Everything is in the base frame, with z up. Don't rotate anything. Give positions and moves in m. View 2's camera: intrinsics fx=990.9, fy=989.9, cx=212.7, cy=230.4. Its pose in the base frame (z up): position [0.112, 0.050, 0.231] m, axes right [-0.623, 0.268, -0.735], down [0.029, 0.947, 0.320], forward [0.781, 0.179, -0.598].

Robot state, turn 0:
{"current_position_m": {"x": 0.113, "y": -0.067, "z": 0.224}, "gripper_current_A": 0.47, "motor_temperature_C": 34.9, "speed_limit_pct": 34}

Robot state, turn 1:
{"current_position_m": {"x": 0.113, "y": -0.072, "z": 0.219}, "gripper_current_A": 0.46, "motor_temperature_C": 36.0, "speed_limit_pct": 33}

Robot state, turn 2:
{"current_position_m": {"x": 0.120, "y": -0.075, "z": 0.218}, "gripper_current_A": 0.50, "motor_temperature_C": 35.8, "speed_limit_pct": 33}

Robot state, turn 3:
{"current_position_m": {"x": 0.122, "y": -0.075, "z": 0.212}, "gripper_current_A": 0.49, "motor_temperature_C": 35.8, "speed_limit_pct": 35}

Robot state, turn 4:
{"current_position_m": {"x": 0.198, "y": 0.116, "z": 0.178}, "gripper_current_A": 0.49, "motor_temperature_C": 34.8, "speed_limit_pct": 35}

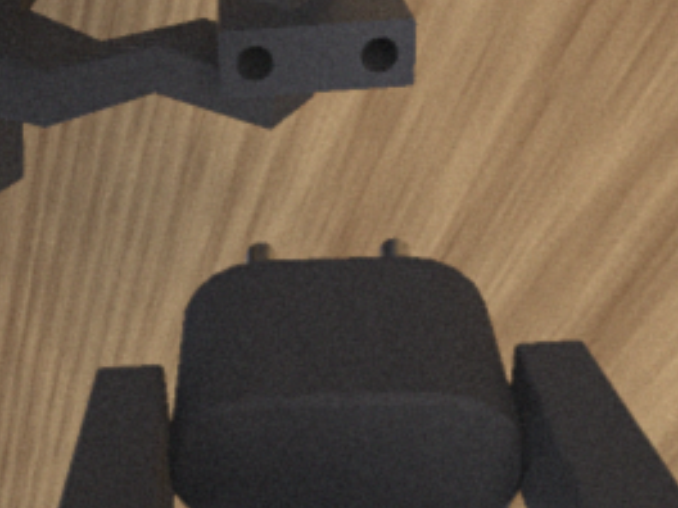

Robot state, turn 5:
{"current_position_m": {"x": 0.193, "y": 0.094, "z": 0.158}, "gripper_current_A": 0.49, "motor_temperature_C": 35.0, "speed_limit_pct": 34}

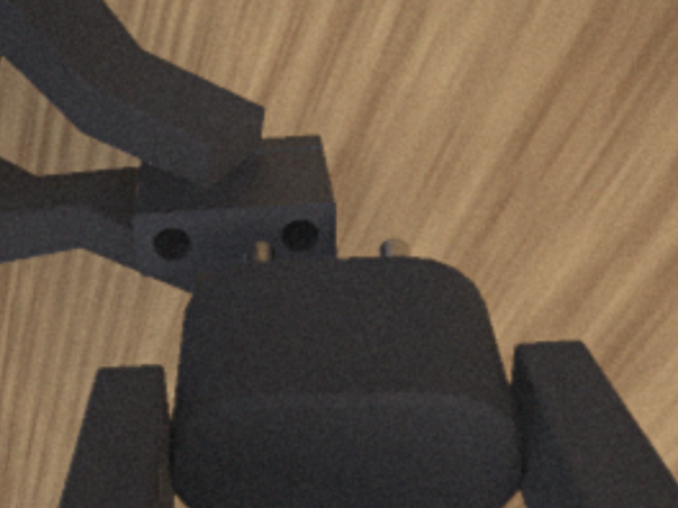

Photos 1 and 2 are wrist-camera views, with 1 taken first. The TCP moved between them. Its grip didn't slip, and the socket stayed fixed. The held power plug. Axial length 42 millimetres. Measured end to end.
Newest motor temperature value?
35.0 C

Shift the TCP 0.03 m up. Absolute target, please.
{"x": 0.193, "y": 0.094, "z": 0.188}
